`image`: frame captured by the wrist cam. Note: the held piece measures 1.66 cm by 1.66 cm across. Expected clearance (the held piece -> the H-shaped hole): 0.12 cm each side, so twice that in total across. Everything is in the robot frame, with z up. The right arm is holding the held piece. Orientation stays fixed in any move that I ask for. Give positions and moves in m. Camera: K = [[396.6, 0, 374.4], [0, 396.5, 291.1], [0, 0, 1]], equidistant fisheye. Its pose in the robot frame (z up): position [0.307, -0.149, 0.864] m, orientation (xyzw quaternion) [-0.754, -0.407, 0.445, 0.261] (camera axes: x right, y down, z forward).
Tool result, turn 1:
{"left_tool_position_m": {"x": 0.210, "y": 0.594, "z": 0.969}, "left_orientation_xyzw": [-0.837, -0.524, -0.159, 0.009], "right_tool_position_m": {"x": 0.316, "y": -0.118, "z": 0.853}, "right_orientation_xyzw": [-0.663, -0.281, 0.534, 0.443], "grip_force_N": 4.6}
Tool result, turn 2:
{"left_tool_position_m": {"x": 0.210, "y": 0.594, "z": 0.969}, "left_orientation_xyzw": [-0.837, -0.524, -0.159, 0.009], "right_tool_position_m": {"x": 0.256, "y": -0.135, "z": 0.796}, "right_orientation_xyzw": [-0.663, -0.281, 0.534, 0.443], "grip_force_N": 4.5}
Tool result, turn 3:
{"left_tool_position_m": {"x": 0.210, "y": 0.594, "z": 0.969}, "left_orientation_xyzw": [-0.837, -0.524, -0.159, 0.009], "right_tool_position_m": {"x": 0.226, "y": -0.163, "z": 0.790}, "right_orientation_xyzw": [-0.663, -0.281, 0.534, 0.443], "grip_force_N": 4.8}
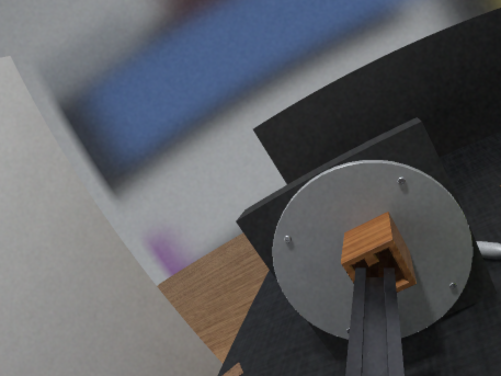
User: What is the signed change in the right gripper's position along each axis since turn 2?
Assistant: {"x": -0.030, "y": -0.028, "z": -0.006}
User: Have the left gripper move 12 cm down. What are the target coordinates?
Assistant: {"x": 0.210, "y": 0.594, "z": 0.849}
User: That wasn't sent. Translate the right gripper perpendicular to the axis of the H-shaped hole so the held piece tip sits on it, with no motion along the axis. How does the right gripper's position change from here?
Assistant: {"x": 0.001, "y": 0.002, "z": -0.001}
